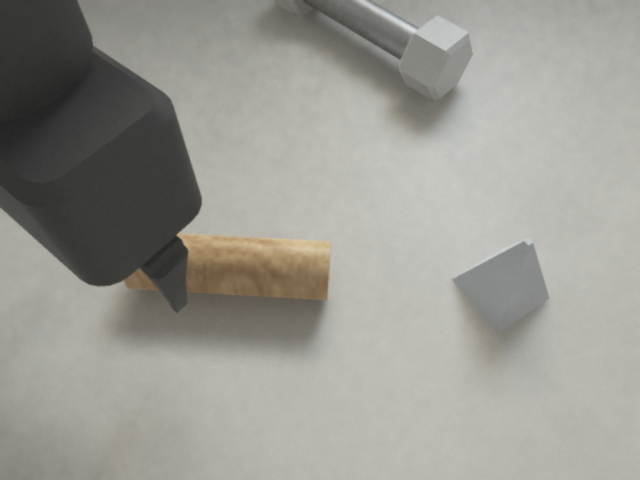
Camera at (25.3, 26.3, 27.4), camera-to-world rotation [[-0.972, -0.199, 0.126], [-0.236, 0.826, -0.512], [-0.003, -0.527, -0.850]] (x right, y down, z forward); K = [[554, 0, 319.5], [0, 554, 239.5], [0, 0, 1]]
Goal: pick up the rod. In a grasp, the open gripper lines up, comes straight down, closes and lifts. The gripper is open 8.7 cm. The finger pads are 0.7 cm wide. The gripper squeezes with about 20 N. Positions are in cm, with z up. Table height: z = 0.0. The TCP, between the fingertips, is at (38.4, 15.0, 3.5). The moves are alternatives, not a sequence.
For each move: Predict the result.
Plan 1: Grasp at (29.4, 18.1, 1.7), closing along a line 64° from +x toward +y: The fingers miss it, and close on air.
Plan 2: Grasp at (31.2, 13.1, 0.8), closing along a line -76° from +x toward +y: It's held firmly, and lifts cleanly.
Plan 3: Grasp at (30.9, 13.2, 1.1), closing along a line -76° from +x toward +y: It's held firmly, and lifts cleanly.
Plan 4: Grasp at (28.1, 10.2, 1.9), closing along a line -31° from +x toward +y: The fingers miss it, and close on air.
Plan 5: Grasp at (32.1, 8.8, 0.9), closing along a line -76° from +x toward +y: A finger hits the rod on the way in.
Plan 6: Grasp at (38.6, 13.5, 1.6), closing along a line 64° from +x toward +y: It slips out as the fingers close.
